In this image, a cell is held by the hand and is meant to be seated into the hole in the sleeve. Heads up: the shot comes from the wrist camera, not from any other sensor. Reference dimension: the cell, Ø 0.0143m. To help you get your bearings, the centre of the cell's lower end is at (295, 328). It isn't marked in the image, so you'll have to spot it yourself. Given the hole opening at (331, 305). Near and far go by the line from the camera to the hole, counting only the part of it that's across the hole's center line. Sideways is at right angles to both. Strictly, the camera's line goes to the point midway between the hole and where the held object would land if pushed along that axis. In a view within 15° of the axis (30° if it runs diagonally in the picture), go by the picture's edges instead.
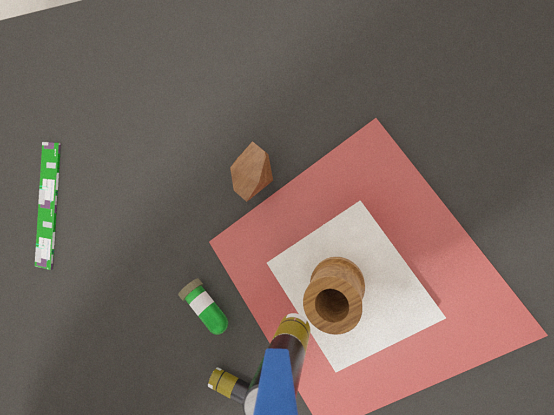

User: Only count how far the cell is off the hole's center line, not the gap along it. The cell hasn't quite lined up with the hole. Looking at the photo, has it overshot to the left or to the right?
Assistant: It has overshot to the left.
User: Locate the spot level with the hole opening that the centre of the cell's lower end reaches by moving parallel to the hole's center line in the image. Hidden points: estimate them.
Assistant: (300, 317)
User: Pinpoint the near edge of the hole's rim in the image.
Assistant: (337, 290)
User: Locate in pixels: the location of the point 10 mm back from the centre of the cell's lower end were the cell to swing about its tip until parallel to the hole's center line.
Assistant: (289, 338)
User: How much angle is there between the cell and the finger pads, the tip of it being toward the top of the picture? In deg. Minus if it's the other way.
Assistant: 2.0
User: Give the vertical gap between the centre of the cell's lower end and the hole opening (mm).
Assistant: 12
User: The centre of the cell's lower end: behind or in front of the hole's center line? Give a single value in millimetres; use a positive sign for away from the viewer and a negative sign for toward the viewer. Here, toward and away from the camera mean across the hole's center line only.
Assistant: 13
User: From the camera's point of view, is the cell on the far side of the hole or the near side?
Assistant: The far side
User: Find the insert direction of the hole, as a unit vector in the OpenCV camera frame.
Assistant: [0.29, -0.01, 0.96]
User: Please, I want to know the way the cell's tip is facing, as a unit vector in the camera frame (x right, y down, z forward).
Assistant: [0.23, -0.01, 0.97]
